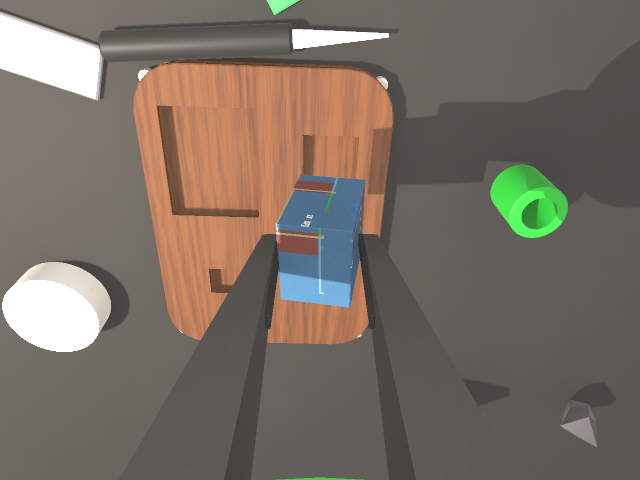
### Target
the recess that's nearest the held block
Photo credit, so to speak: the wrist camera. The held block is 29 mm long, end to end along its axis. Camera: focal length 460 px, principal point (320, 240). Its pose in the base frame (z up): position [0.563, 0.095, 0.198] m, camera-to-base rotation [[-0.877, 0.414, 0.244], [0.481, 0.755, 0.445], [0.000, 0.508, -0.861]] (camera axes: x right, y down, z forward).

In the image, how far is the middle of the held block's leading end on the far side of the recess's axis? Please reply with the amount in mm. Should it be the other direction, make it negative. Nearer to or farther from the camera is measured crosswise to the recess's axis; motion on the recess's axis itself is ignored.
0.9

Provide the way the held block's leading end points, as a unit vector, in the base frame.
[-0.19, 0.04, -0.98]

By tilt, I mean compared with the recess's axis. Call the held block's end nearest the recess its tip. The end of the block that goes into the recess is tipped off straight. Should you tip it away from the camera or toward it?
away

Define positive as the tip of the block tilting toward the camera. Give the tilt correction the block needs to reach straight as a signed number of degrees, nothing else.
-2

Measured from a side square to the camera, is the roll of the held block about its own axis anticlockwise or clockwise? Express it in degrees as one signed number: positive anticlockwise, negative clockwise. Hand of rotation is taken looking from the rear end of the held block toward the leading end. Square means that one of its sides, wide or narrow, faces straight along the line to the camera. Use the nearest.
15

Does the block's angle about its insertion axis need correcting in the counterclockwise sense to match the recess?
No.

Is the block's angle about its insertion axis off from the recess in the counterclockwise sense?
Yes.

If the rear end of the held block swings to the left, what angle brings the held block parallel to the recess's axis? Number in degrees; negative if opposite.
-11

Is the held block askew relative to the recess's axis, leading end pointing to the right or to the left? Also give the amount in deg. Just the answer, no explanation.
right, 11°

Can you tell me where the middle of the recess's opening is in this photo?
(329, 168)

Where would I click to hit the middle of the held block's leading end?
(332, 212)

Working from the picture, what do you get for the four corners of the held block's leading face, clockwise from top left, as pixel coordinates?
(300, 174), (365, 179), (361, 248), (302, 242)

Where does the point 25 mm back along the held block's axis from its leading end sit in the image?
(317, 258)

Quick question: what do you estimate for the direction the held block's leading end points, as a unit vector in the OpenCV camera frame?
[0.18, -0.54, 0.82]

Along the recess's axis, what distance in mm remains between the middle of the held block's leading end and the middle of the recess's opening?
34.8 mm

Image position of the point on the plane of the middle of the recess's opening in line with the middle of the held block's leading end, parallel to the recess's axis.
(330, 171)
